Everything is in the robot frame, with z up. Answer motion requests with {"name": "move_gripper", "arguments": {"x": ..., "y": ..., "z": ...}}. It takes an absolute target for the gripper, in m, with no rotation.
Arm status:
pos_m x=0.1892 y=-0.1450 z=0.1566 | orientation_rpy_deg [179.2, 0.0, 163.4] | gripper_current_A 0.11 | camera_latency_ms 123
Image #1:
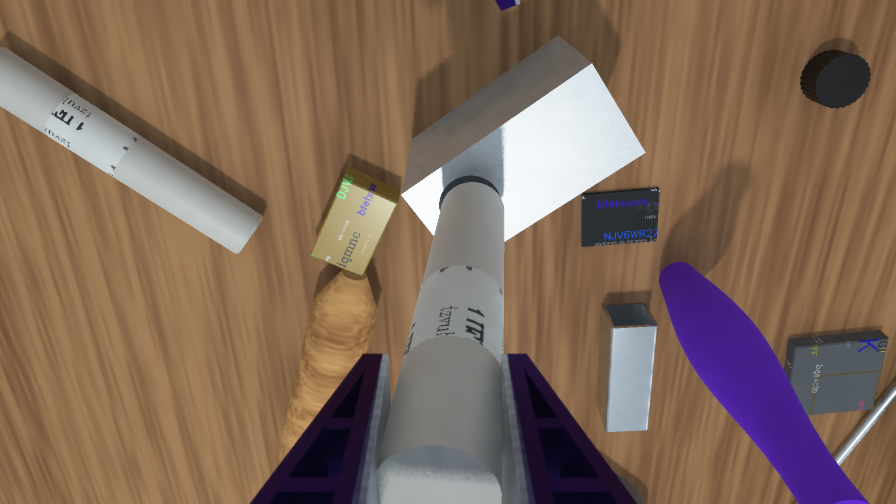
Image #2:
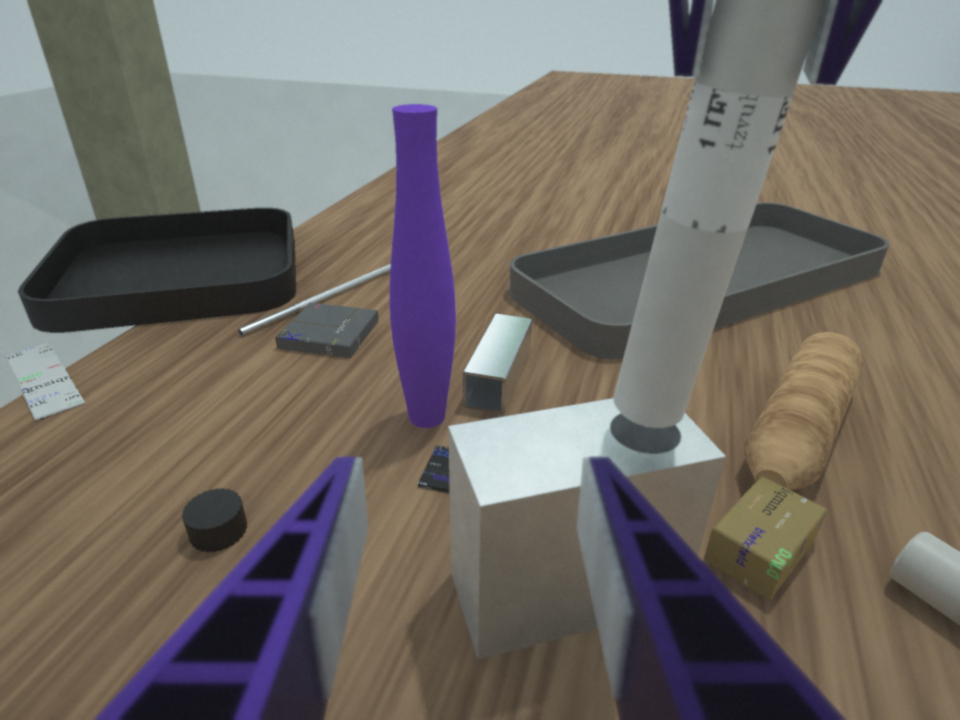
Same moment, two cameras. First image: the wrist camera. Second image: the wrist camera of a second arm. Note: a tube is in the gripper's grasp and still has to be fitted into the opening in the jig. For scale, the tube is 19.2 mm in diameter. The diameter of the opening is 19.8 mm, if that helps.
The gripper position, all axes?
x=0.1892 y=-0.1450 z=0.1566

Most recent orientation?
[179.2, 0.0, 163.4]
